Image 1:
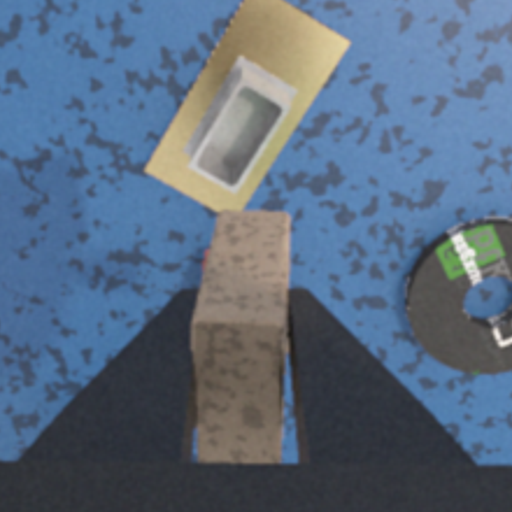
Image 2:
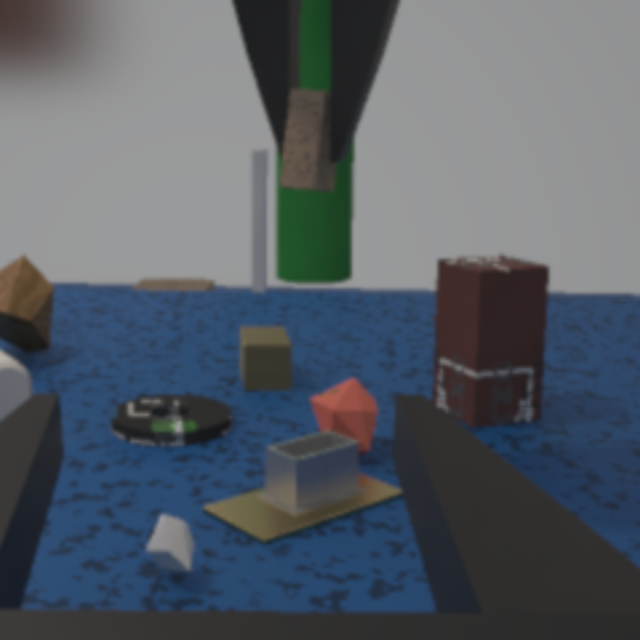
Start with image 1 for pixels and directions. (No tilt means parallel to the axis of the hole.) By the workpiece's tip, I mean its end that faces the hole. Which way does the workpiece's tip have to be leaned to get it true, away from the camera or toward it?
Away
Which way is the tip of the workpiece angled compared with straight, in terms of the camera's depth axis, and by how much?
Toward the camera, 6°
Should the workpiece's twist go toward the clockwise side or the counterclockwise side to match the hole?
clockwise
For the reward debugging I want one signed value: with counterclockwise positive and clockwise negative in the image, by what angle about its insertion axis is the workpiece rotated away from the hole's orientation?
31°
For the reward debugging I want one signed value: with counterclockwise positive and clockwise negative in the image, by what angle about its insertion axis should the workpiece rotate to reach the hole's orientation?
-31°
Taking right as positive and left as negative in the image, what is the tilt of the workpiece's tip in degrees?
5°
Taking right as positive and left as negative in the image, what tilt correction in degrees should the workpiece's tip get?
-5°
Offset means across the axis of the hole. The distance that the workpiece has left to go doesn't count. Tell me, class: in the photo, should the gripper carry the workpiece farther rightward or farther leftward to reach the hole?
It should carry it farther leftward.
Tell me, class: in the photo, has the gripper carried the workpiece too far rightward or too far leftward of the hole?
It has carried it too far rightward.
